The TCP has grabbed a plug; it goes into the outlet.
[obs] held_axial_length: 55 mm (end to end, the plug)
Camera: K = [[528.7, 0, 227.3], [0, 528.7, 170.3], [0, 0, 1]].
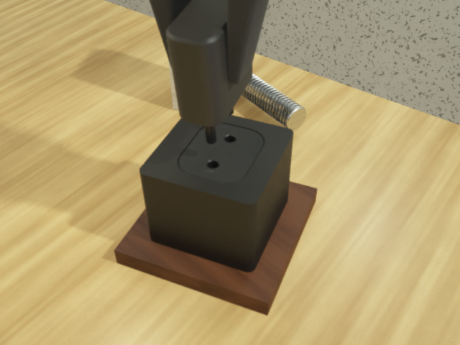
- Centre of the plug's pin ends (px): (220, 126)
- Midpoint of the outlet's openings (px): (222, 150)
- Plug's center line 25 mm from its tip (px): (215, 79)
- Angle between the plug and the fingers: 6°
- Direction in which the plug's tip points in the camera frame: [0.06, 0.69, 0.73]
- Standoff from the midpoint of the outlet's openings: 10.5 mm
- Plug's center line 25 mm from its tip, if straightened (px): (219, 76)
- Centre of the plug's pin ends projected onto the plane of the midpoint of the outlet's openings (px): (221, 146)

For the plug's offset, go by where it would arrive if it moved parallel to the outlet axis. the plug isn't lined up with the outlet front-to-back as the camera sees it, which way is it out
back, away from the camera

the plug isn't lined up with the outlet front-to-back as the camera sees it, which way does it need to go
forward, toward the camera

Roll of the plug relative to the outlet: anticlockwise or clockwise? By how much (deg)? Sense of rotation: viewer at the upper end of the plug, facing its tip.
0°

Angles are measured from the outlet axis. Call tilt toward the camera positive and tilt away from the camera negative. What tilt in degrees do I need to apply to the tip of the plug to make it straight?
+5°

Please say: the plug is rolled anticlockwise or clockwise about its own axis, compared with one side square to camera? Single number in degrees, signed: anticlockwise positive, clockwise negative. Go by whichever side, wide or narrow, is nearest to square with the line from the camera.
-27

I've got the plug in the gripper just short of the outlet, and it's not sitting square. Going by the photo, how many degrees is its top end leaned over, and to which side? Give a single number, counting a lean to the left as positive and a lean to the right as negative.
3°

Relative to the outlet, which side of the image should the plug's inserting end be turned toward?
Left
